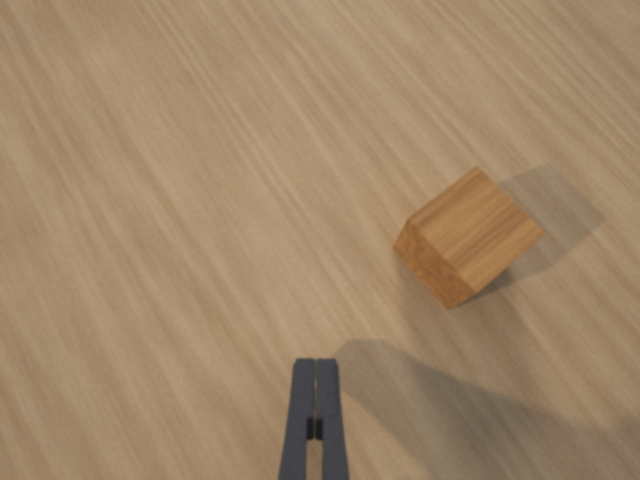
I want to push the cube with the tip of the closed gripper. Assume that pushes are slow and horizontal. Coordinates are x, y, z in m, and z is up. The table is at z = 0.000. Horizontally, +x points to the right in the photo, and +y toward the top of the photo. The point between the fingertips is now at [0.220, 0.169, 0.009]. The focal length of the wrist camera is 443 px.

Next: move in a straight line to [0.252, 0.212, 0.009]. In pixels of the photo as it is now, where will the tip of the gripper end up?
[408, 240]

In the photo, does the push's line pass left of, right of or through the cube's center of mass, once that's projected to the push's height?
Left of it

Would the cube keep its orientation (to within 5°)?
No.

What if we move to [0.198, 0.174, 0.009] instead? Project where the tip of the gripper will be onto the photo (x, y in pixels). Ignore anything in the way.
[245, 354]

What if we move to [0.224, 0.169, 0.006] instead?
[327, 369]
